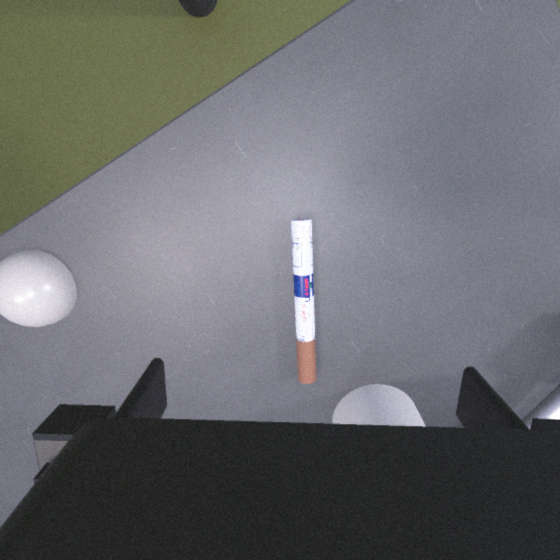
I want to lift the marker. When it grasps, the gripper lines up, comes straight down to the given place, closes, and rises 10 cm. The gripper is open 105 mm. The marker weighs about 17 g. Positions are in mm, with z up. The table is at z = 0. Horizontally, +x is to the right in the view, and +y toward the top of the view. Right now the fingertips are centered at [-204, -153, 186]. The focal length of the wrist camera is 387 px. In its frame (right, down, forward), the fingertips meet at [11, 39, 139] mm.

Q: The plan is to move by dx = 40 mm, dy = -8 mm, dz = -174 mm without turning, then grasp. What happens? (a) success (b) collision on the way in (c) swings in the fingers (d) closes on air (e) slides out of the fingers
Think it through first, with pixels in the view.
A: Open fingertips: [283, 271] and [416, 275]
Their height above the table: 12 mm
Way in: clear.
The fingers overlap it by 4 mm from their tips.
They meet a corner or a slope.
That's too steep for friction to hold.
Answer: e

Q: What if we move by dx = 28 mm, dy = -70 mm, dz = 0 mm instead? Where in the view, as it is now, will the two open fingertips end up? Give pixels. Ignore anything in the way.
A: [249, 532] and [505, 541]

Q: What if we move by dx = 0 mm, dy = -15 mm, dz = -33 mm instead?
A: [191, 372] and [423, 379]

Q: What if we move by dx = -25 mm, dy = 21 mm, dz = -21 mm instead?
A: [116, 308] and [380, 315]

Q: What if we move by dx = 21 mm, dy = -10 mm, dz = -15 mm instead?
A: [230, 385] and [491, 393]

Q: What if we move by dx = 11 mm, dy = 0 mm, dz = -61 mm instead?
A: [223, 318] and [429, 323]

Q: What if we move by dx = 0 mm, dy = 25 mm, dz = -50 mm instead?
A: [194, 276] and [420, 281]
